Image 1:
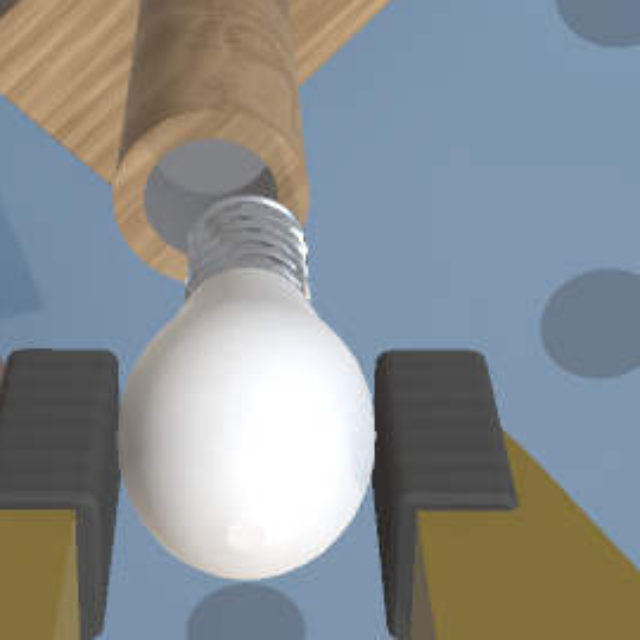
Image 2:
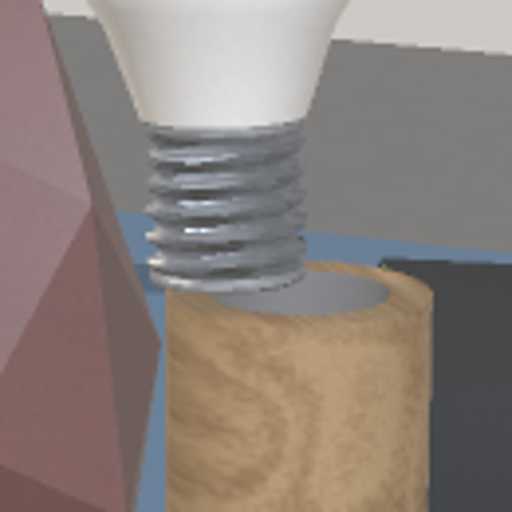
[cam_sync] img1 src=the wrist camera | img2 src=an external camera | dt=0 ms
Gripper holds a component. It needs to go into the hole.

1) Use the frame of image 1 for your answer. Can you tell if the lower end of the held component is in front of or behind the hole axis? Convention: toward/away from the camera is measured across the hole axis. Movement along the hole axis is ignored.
Behind
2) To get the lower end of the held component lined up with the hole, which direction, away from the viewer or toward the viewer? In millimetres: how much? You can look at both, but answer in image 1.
Toward, 4 mm
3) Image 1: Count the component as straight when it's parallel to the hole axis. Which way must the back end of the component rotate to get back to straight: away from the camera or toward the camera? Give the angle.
Toward the camera, 3°
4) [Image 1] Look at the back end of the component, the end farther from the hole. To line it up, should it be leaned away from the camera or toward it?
Toward it
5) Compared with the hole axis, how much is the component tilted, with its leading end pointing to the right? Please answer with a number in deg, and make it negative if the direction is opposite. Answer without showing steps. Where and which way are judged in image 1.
1
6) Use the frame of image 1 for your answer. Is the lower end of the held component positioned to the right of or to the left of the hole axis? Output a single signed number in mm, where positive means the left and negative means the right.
-4
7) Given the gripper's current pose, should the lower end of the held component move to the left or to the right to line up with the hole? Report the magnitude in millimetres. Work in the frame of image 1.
Left, 4 mm
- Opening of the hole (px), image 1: [211, 199]
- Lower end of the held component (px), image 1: [247, 242]
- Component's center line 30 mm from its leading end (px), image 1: [246, 475]
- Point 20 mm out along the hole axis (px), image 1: [208, 325]
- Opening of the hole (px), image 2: [299, 291]
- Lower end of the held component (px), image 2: [228, 278]
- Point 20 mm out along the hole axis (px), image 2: [302, 22]
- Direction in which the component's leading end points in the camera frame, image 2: [0.01, 0.97, 0.23]
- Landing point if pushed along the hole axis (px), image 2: [228, 296]
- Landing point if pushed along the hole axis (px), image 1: [247, 234]
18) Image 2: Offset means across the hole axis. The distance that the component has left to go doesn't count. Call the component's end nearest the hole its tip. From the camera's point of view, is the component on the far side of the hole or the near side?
The near side
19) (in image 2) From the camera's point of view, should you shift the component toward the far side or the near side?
The far side
